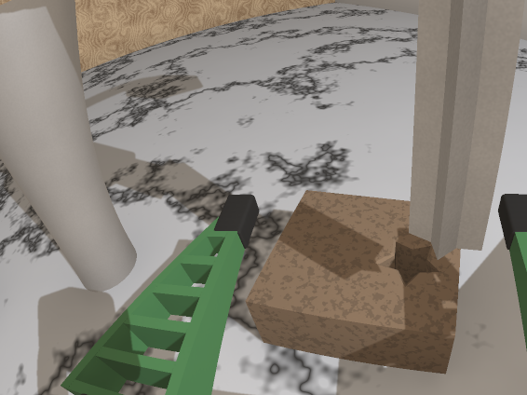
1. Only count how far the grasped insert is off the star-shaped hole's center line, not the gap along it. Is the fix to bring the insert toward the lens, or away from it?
Away from the lens, 18.9 mm.
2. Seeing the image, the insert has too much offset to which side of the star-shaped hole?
The right
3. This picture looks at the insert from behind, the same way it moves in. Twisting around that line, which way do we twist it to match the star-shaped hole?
Counterclockwise.
